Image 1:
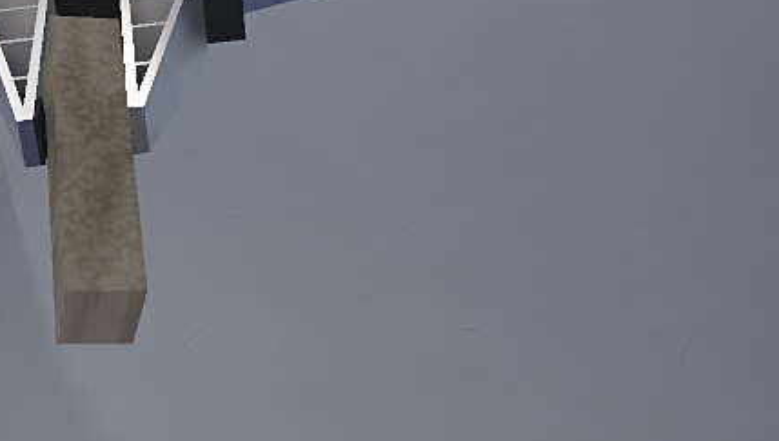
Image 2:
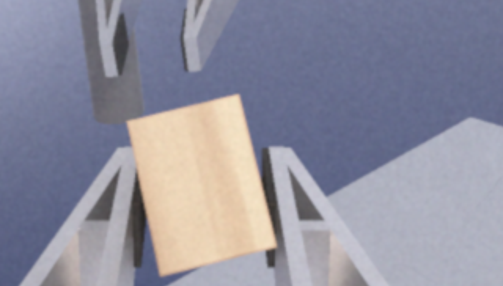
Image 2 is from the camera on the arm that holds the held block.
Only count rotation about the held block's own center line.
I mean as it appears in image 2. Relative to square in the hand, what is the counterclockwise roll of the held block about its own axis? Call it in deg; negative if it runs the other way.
+13.5

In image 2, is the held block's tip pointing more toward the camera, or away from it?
away
